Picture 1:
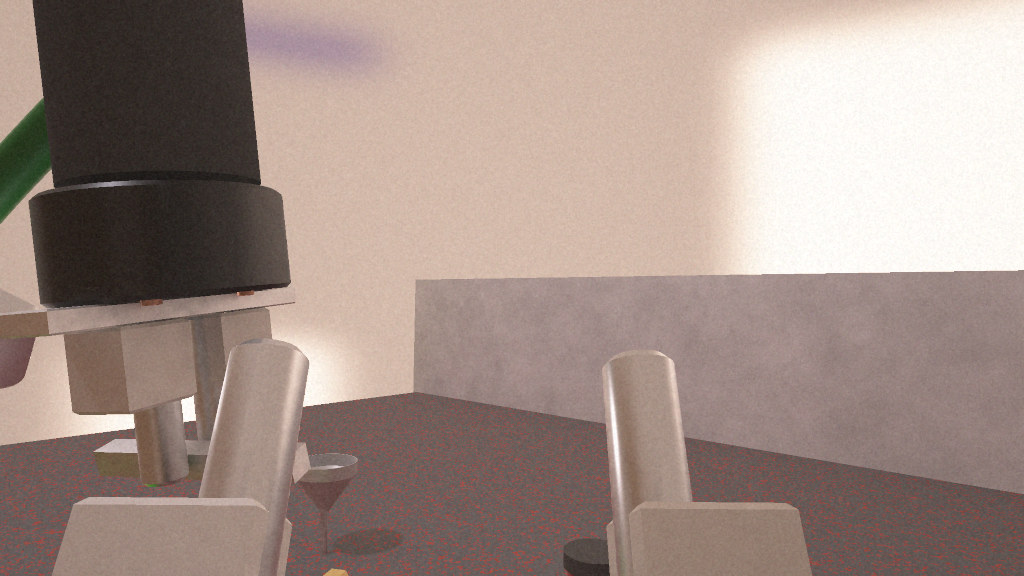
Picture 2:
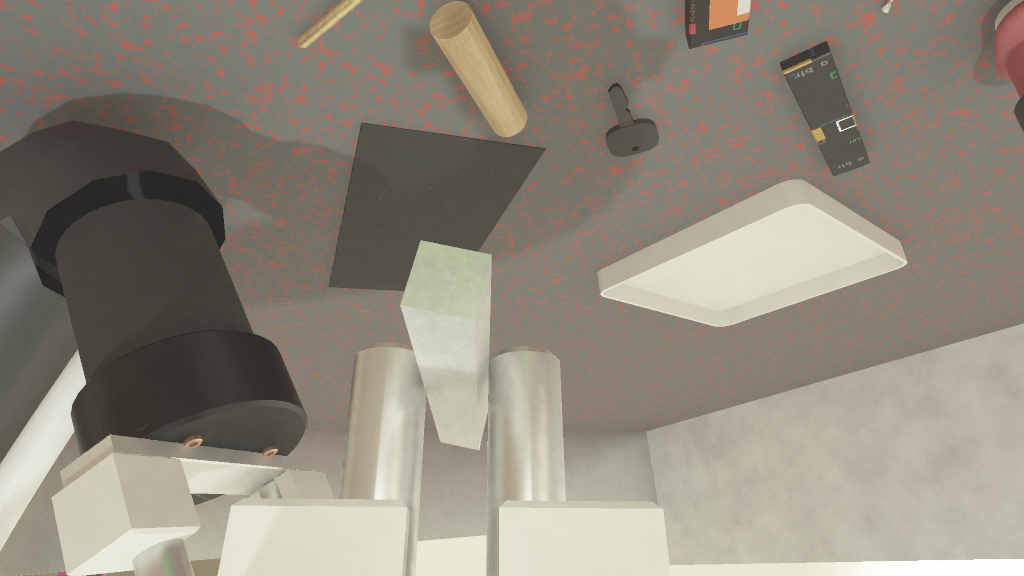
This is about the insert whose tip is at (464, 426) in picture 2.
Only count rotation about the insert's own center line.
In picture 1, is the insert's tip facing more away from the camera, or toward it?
Toward
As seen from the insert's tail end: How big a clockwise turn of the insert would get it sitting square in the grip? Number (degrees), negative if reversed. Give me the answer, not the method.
-11.7
